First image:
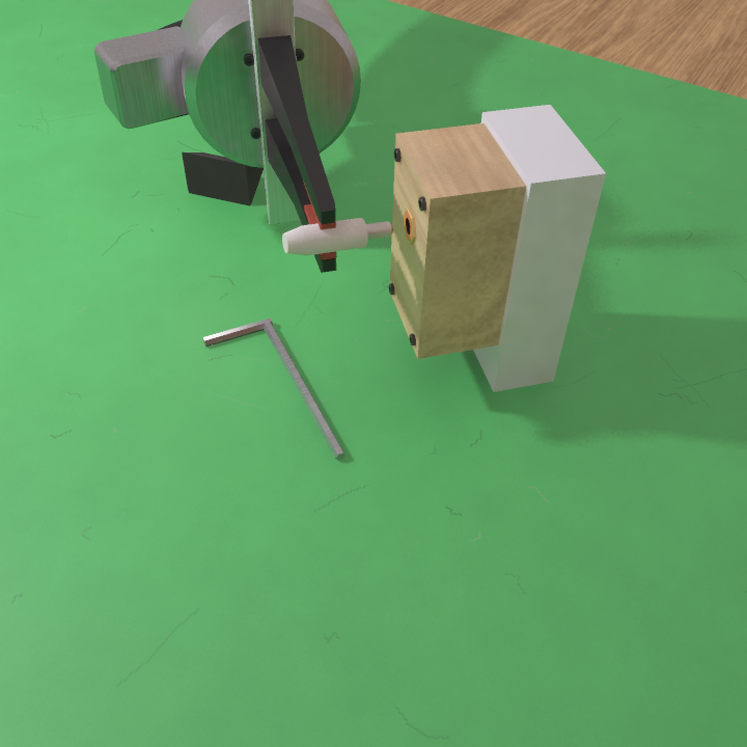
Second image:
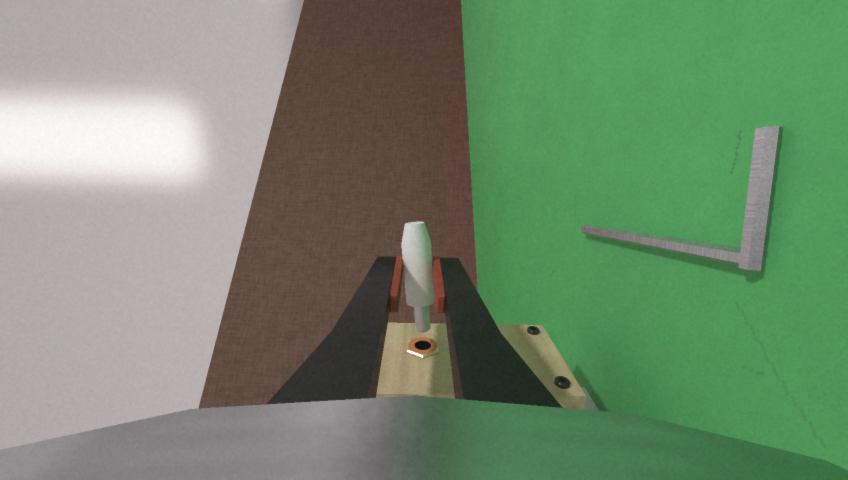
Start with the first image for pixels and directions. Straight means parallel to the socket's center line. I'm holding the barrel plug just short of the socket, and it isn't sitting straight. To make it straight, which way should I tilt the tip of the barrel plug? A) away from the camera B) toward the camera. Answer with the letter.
B
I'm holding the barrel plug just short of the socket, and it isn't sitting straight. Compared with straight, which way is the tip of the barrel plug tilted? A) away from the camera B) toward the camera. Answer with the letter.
A
